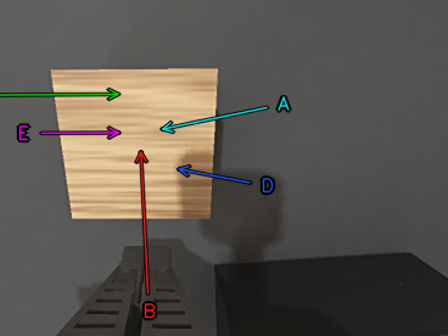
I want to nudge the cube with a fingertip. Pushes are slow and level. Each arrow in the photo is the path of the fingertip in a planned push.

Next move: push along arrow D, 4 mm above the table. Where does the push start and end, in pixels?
From (250, 182) to (179, 169)

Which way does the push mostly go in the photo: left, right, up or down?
left

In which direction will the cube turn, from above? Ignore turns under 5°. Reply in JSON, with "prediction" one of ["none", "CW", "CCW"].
{"prediction": "CW"}
